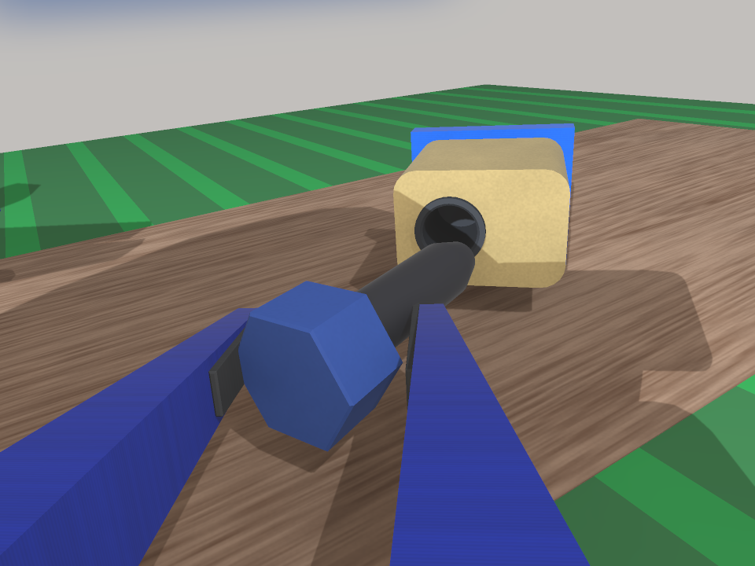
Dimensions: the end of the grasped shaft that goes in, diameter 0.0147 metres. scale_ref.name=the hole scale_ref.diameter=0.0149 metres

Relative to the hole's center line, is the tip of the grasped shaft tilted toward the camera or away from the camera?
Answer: toward
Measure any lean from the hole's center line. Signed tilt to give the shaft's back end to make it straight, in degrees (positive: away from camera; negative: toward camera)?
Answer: -7°
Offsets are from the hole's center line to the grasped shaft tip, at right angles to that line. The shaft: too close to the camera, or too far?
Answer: Too far
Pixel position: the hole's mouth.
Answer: (449, 232)
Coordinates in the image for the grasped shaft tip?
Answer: (458, 258)
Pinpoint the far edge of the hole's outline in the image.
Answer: (441, 256)
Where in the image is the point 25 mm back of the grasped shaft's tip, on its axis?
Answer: (409, 295)
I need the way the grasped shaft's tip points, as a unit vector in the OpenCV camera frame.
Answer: [0.56, -0.36, 0.74]
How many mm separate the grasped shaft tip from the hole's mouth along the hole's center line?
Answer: 6.8 mm
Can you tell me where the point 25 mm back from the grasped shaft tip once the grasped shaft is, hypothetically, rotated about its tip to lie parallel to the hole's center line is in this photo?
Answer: (445, 300)
